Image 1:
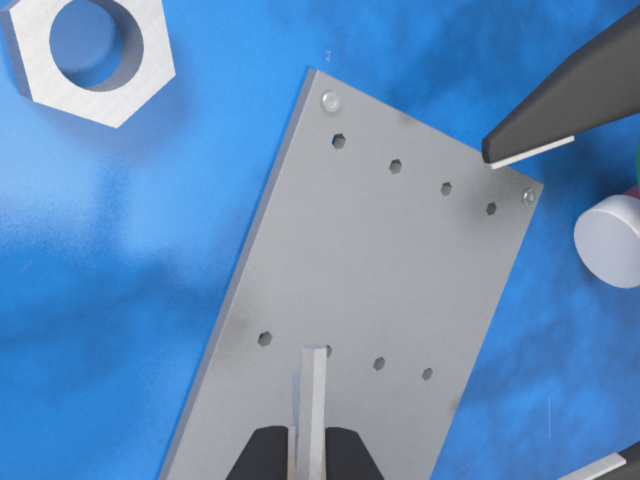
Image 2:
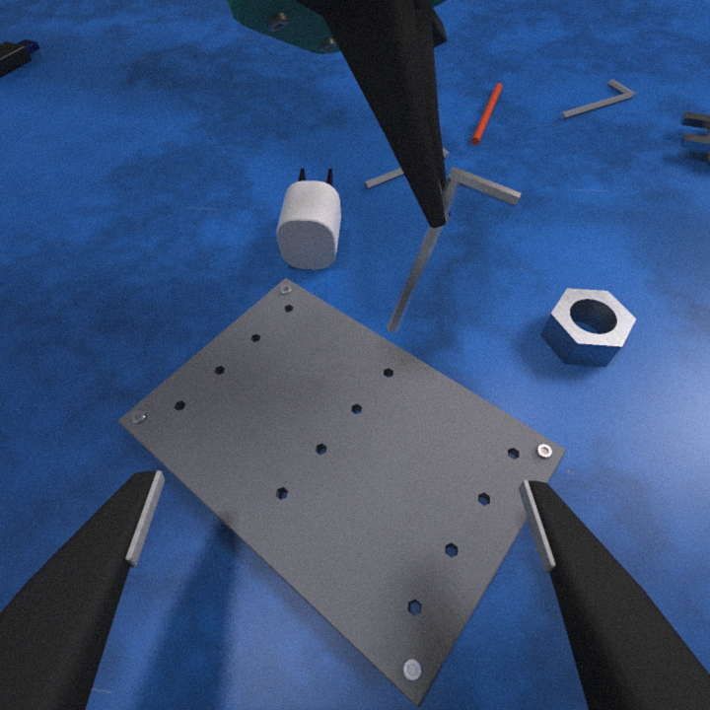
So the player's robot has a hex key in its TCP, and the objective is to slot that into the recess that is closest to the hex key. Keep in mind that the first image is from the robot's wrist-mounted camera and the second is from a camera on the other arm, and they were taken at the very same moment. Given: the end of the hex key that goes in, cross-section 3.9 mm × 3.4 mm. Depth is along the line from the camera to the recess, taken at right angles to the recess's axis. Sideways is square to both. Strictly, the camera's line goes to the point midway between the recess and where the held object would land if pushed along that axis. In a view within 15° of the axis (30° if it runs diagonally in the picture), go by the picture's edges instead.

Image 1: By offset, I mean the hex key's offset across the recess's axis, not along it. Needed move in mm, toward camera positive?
-2 mm
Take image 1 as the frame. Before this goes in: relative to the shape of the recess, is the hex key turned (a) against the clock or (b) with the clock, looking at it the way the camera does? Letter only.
a
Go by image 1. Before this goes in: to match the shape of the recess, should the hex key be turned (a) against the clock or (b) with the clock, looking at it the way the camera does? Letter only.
b
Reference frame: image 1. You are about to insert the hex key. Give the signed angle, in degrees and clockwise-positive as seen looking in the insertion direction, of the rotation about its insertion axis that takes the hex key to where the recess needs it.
+18°
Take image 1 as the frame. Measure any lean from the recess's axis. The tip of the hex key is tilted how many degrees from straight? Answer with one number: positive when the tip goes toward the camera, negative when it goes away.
-29°
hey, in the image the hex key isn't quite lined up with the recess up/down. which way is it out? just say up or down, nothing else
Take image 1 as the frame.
down
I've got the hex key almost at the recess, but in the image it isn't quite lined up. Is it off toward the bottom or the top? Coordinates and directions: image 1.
bottom
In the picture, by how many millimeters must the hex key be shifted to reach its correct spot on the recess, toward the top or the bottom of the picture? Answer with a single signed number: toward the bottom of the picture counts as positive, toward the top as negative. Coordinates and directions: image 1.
-2 mm
